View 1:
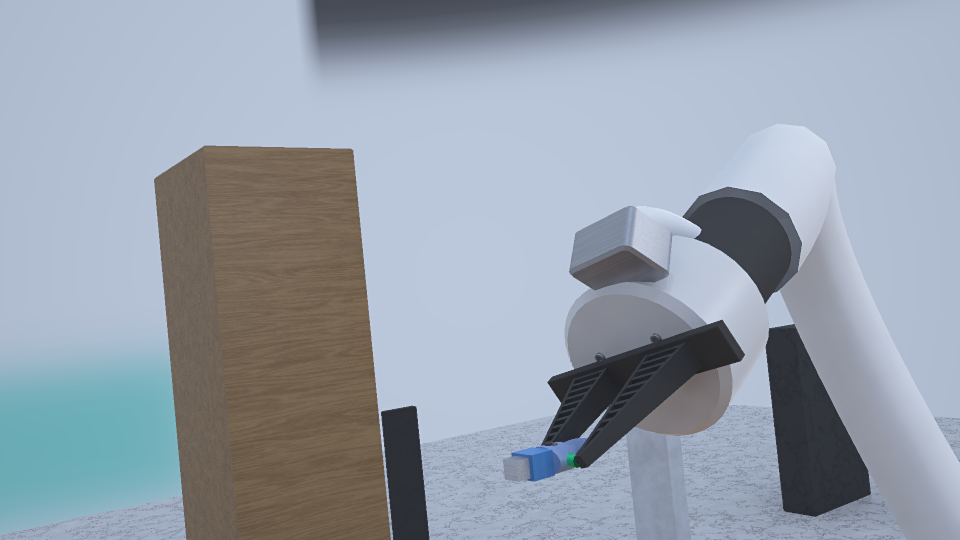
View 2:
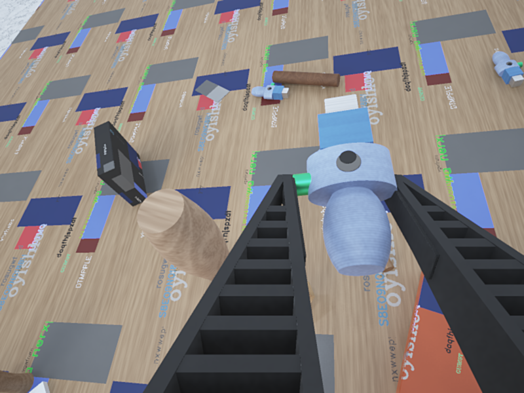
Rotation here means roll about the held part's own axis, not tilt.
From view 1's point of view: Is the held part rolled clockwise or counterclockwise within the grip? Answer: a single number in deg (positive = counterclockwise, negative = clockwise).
-14

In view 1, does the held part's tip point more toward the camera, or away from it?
Toward

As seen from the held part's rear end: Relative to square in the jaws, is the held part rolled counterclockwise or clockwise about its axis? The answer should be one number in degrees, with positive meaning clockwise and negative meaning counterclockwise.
-14

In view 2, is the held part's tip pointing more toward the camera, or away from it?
Away
